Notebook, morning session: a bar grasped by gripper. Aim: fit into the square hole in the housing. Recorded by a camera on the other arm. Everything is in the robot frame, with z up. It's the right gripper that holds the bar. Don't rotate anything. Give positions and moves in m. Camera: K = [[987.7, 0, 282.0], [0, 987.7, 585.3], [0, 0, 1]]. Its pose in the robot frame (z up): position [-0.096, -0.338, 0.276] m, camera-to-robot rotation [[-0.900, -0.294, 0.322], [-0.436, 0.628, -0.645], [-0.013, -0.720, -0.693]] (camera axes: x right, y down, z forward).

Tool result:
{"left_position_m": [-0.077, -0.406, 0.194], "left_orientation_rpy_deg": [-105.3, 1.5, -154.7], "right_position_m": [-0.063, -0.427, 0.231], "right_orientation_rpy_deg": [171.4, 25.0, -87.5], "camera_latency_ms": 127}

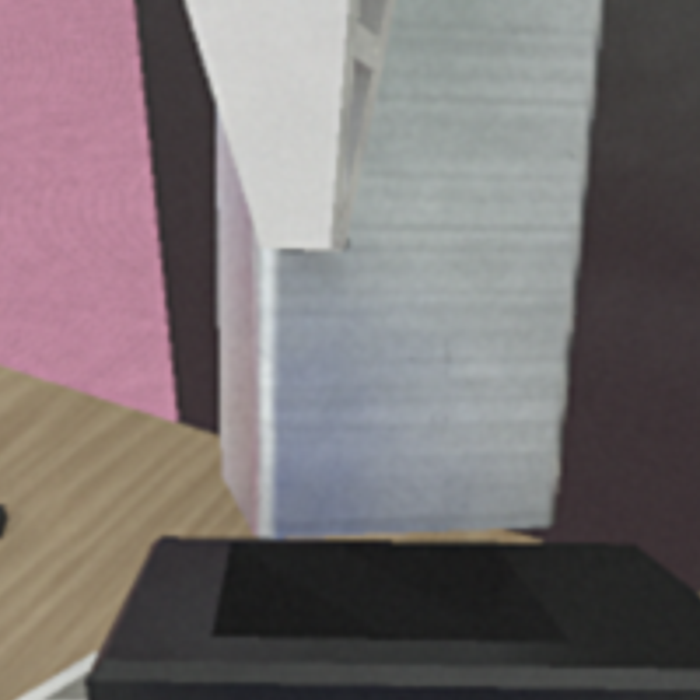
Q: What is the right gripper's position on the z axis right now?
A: 0.231
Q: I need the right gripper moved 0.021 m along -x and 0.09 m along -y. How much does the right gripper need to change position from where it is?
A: [-0.021, -0.090, 0.000]
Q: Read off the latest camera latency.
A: 127 ms
